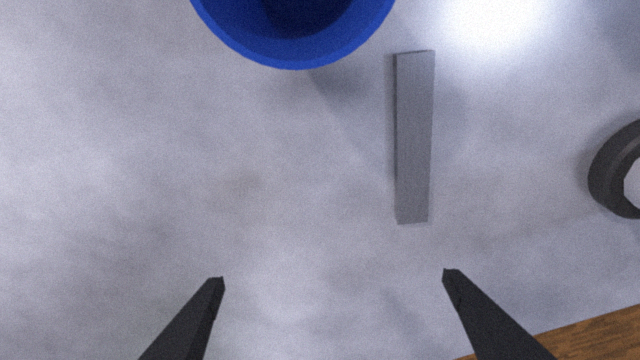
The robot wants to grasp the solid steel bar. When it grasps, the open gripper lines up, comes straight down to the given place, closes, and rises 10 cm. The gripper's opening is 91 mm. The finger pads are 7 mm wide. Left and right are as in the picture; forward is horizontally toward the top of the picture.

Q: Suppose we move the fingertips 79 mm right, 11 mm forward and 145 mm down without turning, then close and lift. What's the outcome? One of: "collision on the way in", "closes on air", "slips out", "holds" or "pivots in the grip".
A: holds

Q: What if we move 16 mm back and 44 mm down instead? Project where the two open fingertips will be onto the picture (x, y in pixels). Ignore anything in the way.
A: [247, 247] and [409, 242]

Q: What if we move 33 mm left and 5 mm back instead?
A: [146, 291] and [361, 283]

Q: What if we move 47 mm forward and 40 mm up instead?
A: [160, 253] and [529, 240]

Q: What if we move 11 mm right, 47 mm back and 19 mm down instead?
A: [266, 323] and [436, 317]
